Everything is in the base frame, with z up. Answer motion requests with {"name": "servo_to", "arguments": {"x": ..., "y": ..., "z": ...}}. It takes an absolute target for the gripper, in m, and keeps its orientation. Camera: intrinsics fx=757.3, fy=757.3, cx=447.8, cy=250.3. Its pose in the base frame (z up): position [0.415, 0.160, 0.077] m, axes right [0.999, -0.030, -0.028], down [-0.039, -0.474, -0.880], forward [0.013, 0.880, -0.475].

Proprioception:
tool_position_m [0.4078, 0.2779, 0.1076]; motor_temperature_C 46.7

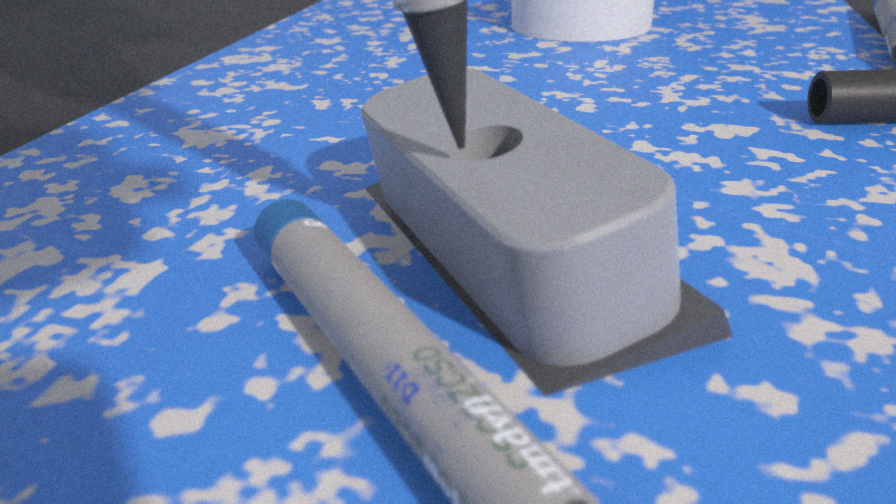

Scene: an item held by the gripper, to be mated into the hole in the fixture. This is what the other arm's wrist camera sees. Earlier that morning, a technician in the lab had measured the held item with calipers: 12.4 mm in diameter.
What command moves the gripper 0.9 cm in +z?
{"name": "servo_to", "arguments": {"x": 0.4078, "y": 0.2779, "z": 0.1166}}

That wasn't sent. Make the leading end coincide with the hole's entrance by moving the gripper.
{"name": "servo_to", "arguments": {"x": 0.4122, "y": 0.2837, "z": 0.1062}}
